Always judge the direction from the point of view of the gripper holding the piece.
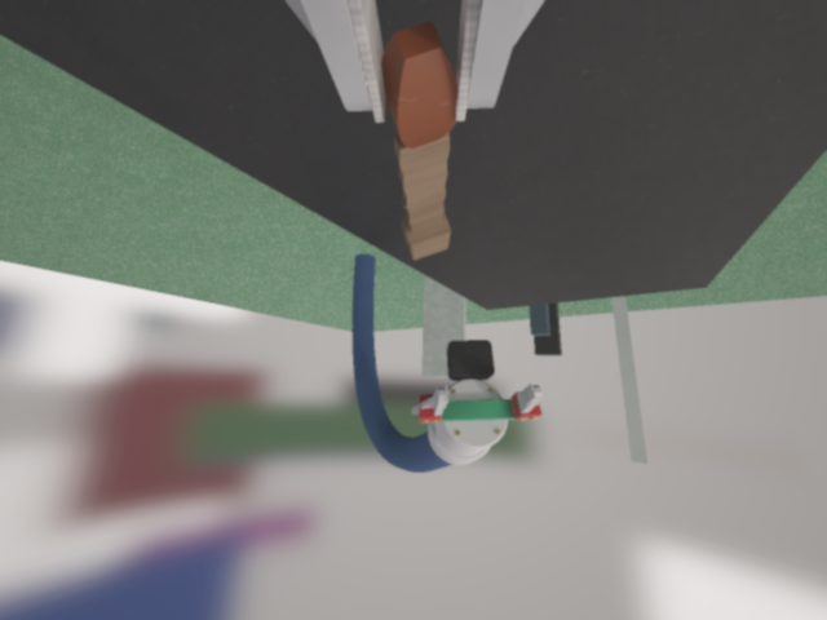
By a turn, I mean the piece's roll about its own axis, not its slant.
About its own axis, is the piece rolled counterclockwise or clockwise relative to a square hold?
counterclockwise
